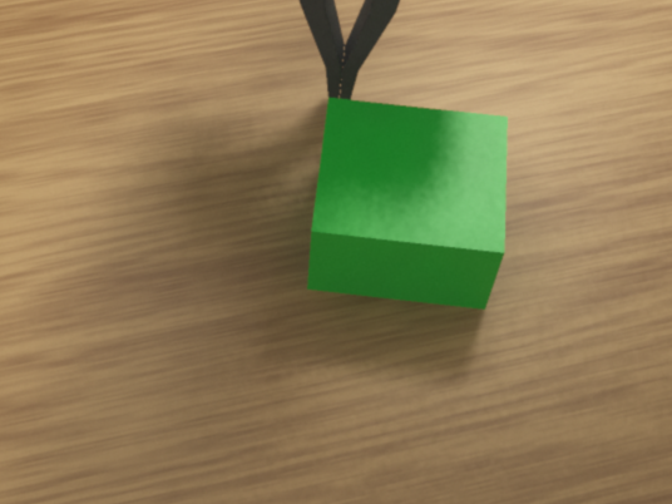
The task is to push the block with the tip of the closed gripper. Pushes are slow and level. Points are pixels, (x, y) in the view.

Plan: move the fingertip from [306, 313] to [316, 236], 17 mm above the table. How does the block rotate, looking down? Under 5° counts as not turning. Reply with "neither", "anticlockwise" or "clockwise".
clockwise

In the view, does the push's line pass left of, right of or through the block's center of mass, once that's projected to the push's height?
Left of it

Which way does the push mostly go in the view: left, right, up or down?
up
